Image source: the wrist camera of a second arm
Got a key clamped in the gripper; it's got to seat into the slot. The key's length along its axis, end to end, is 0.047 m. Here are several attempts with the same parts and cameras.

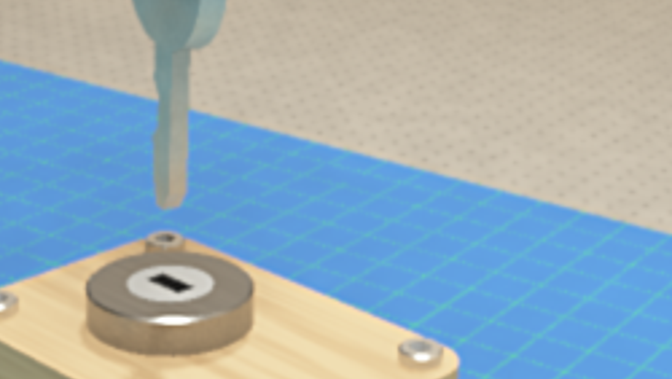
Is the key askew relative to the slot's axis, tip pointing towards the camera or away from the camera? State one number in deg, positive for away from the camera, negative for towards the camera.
1
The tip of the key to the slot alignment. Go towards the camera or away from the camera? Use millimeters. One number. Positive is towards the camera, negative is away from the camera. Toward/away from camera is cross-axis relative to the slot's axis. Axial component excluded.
-1.7
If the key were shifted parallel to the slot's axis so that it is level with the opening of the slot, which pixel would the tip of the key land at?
[168, 288]
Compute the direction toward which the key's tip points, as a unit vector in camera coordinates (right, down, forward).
[-0.07, 0.91, 0.41]

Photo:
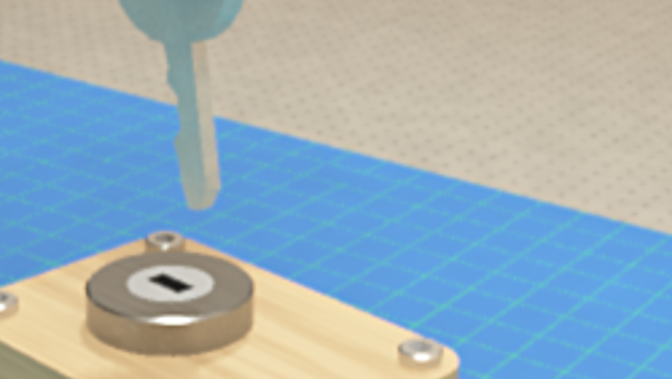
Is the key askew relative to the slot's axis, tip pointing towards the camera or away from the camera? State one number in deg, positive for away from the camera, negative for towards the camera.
-9
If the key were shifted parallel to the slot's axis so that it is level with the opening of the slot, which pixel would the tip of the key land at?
[200, 284]
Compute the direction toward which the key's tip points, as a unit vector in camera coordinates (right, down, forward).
[0.08, 0.96, 0.26]

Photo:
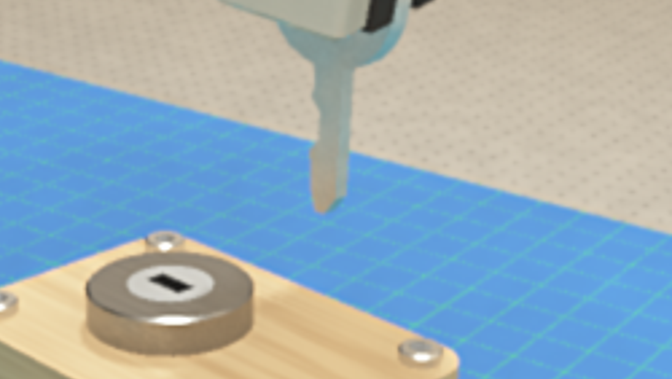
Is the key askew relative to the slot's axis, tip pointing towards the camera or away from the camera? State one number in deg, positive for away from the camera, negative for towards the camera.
-3
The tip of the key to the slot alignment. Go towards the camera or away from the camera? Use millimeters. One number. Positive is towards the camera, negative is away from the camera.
22.2
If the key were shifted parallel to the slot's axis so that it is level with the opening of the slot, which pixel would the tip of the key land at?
[324, 225]
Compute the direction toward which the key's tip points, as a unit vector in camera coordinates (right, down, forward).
[-0.06, 0.94, 0.35]

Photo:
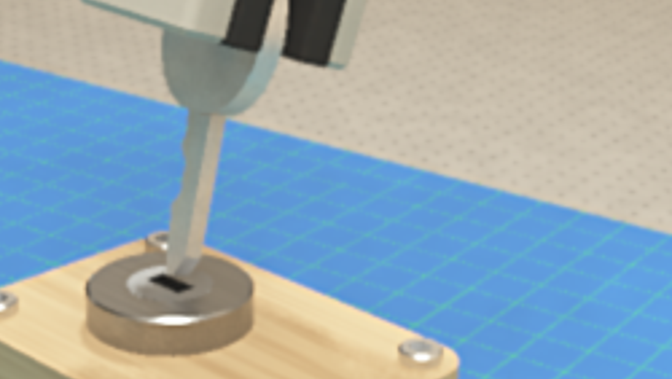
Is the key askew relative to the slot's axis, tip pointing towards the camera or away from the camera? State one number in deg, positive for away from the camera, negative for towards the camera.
-17
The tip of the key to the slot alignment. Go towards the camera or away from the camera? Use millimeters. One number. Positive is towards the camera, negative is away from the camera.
0.9
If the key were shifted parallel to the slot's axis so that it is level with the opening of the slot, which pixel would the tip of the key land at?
[177, 280]
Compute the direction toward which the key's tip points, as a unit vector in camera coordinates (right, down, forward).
[-0.19, 0.98, 0.09]

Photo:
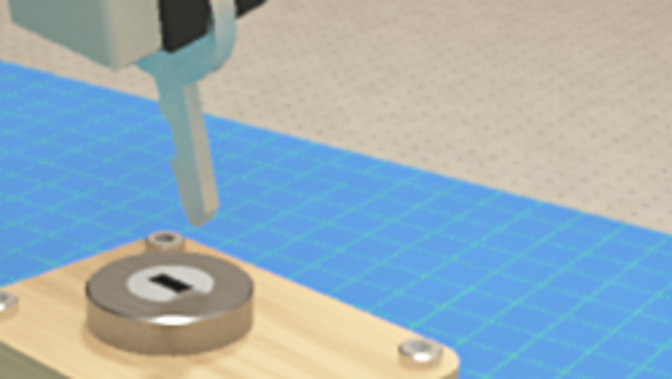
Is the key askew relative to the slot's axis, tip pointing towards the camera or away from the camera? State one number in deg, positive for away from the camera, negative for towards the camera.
8
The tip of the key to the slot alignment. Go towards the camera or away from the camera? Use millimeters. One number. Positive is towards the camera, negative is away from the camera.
2.6
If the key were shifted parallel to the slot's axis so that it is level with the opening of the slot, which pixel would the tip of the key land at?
[200, 275]
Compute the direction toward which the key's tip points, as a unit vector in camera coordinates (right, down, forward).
[0.11, 0.84, 0.54]
